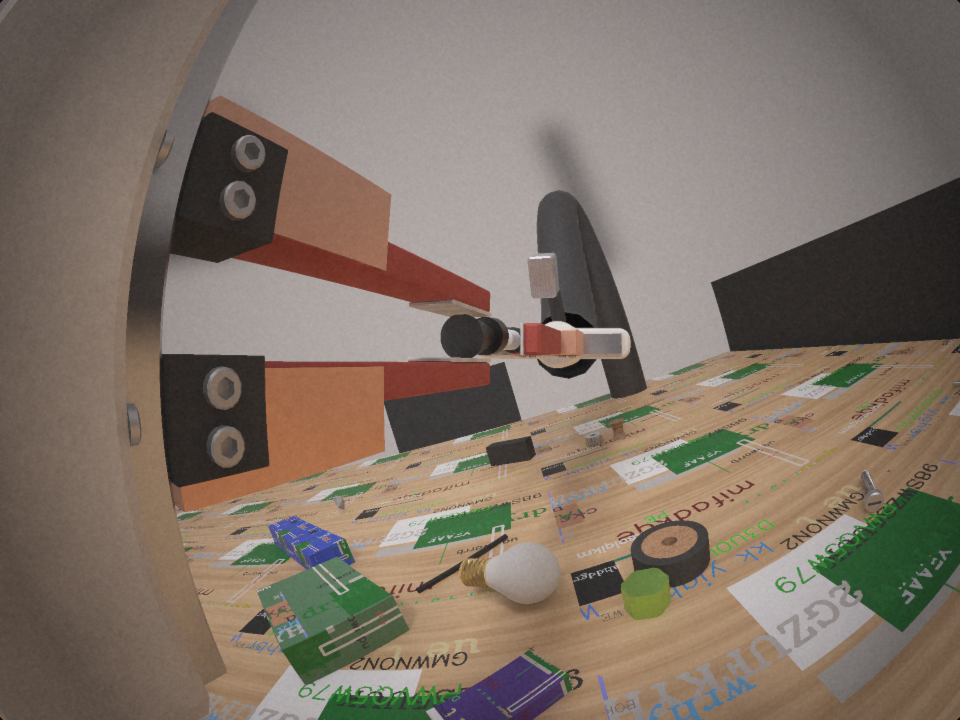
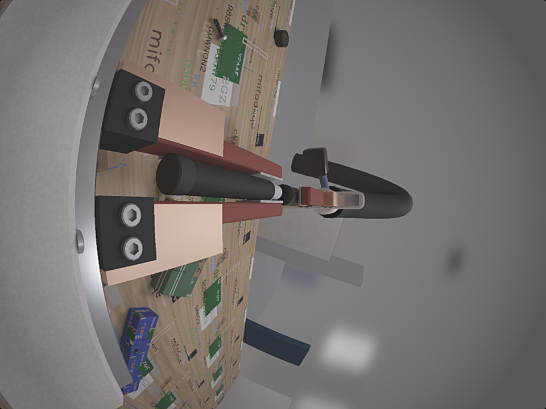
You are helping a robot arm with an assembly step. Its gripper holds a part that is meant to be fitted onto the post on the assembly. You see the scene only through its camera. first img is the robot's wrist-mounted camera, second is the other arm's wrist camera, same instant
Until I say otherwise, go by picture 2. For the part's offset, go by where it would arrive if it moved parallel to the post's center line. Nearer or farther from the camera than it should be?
nearer
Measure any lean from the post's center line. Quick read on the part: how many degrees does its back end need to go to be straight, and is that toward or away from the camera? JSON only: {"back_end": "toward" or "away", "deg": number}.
{"back_end": "toward", "deg": 3}
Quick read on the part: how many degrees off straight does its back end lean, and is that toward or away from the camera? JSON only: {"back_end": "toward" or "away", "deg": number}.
{"back_end": "away", "deg": 3}
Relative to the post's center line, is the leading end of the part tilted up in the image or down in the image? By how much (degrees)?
1 degree up
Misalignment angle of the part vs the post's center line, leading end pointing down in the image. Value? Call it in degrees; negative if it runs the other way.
-1
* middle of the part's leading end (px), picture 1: (491, 335)
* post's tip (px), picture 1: (501, 339)
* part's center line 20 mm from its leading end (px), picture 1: (474, 336)
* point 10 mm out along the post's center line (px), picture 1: (494, 338)
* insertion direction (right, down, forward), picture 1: [0.37, -0.02, 0.93]
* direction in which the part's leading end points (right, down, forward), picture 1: [0.37, -0.07, 0.93]
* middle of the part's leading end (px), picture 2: (282, 194)
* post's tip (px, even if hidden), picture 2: (276, 192)
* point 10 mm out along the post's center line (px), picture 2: (280, 193)
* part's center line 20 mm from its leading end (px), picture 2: (289, 196)
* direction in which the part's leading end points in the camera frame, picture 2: [-0.34, -0.02, -0.94]
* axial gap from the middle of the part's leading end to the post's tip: 11 mm
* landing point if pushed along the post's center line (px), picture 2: (277, 193)
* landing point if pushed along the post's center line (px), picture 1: (499, 336)
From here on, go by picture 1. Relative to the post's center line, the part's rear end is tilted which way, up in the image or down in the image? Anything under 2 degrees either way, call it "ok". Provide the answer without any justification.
down
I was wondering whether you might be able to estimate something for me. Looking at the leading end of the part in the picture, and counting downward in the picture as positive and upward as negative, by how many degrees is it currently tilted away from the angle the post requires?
-3°
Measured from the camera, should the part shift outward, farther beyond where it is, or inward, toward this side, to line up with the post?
Inward
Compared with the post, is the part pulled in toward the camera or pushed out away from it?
Pushed out
